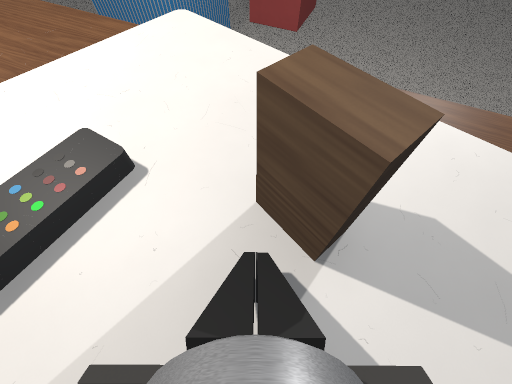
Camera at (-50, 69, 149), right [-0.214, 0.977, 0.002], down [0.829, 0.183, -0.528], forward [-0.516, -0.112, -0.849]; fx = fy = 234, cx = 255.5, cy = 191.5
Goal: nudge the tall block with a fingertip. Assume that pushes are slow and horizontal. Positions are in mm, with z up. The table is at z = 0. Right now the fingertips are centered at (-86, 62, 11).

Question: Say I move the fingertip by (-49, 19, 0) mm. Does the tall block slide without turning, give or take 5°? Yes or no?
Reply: No

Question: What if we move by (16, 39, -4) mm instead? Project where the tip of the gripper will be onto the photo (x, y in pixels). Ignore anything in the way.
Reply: (318, 310)

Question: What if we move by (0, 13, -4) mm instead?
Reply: (277, 269)

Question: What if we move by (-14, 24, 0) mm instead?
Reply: (299, 248)

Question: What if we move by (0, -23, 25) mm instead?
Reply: (210, 240)
